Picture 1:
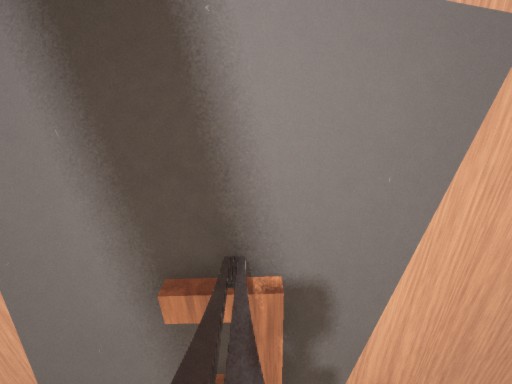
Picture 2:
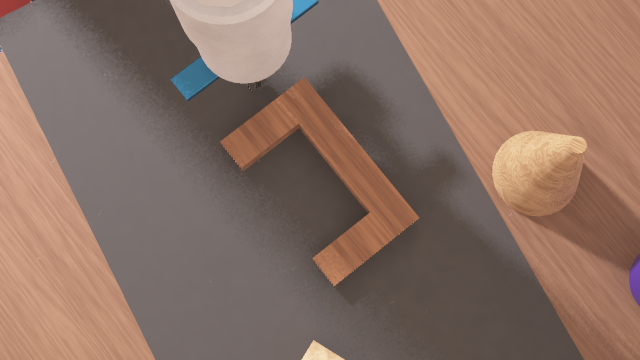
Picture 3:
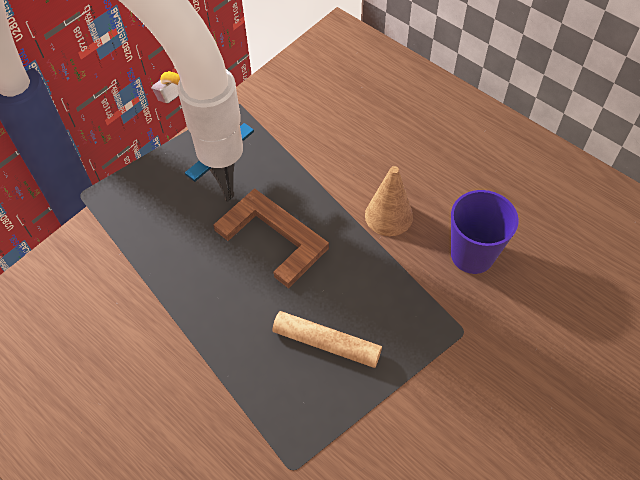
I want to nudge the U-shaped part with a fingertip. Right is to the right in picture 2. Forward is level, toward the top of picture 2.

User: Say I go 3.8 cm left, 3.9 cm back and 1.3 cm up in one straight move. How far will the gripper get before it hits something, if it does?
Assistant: All the way
